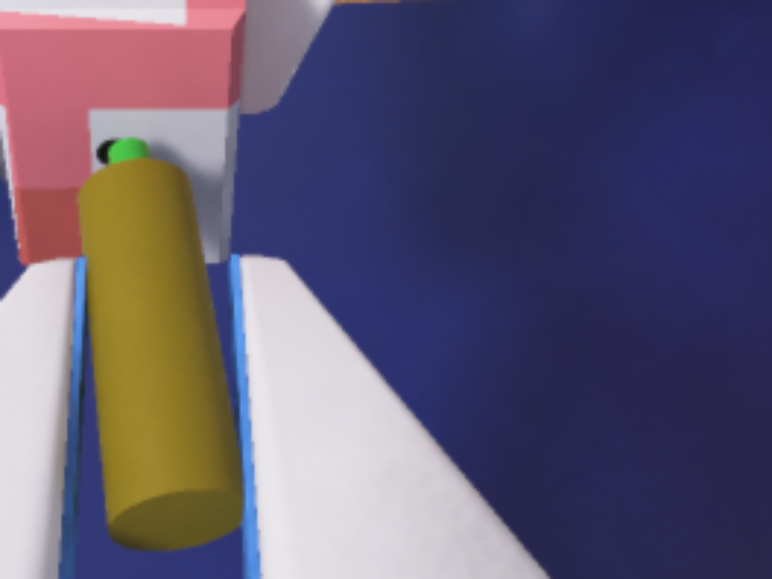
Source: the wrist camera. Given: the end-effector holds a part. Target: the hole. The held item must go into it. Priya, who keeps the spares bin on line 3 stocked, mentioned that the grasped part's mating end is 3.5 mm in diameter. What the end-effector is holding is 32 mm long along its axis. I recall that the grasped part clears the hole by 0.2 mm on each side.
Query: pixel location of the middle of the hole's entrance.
[119, 153]

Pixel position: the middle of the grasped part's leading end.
[129, 150]

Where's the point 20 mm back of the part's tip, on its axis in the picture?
[158, 362]

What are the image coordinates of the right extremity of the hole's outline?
[141, 154]

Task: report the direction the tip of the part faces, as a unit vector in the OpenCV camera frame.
[-0.17, -0.70, 0.69]

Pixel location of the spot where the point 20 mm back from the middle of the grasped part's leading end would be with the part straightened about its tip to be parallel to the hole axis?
[124, 361]

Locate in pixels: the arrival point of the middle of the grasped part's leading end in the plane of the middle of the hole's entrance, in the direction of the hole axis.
[129, 133]

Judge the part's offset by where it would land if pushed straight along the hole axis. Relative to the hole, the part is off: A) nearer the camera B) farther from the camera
A

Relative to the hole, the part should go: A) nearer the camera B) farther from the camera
B

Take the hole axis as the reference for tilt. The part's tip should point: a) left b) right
b

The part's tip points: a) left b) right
a
